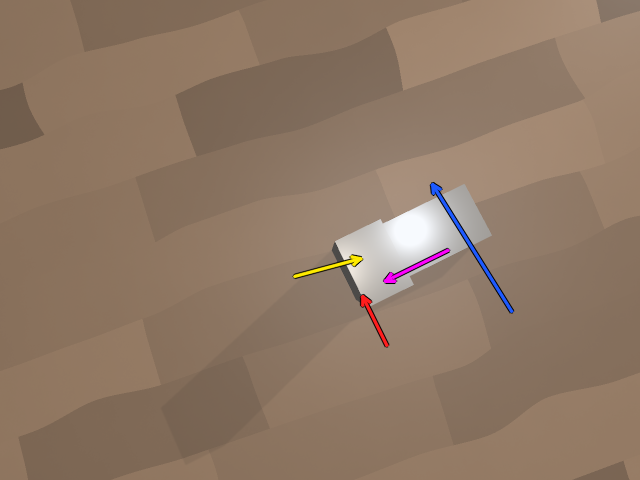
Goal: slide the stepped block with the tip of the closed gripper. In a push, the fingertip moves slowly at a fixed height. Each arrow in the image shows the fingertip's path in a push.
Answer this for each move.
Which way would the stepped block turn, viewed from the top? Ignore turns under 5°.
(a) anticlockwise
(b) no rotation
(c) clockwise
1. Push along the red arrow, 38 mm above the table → c
